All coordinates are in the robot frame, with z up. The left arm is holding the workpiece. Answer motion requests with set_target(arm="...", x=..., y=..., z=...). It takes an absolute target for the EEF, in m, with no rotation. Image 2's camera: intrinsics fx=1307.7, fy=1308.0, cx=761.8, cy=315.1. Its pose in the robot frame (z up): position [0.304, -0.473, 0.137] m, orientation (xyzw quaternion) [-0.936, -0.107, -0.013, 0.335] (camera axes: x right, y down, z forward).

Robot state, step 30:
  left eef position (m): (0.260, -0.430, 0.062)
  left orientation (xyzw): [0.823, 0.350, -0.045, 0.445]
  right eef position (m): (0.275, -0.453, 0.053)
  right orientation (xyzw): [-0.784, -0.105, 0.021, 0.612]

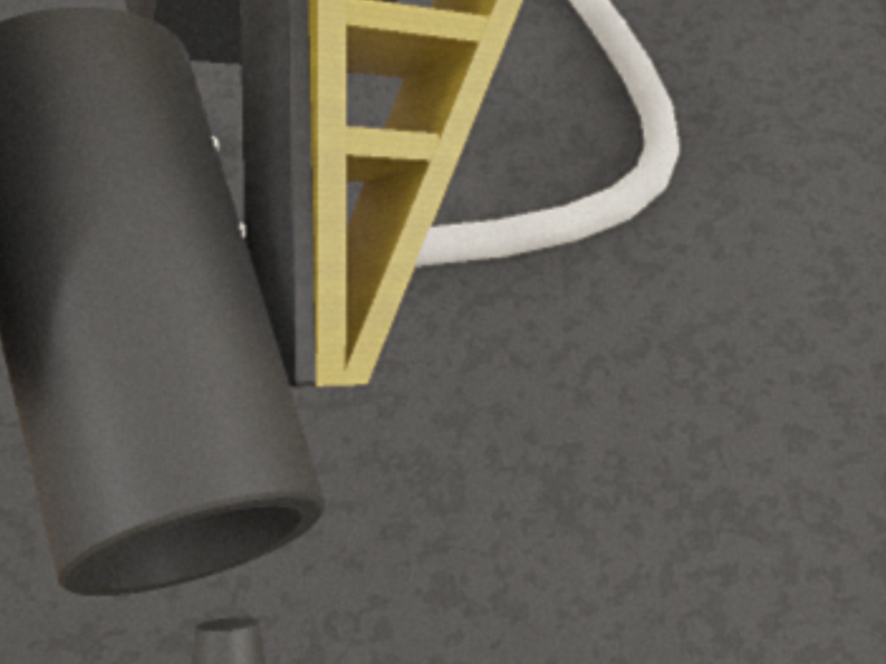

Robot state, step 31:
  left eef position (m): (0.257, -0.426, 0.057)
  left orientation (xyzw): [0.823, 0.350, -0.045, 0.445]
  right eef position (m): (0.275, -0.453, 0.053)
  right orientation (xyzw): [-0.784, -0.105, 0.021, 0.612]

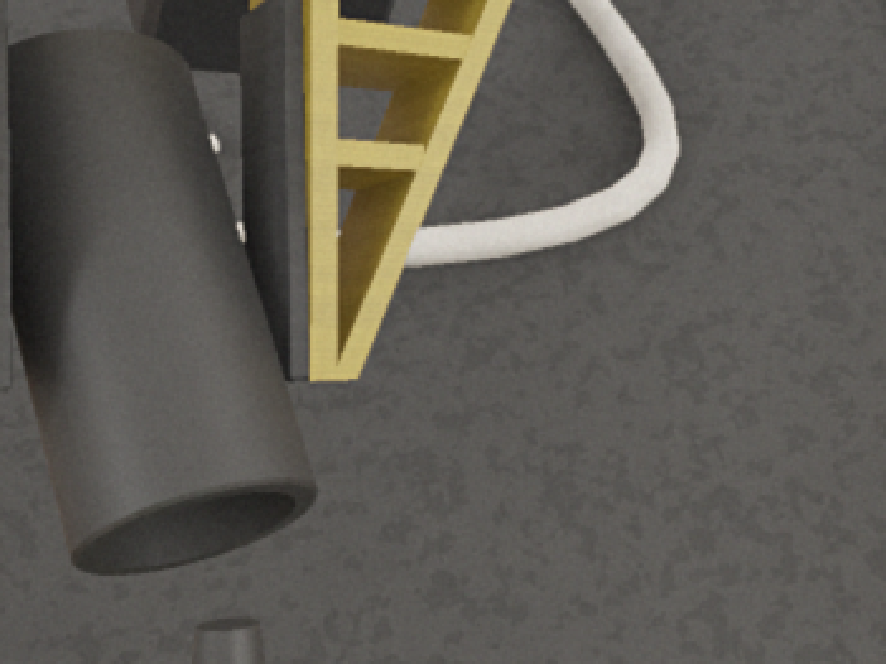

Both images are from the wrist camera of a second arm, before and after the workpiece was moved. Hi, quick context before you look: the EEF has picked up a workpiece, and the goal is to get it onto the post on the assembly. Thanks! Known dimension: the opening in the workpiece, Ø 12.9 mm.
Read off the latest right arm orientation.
[-0.784, -0.105, 0.021, 0.612]
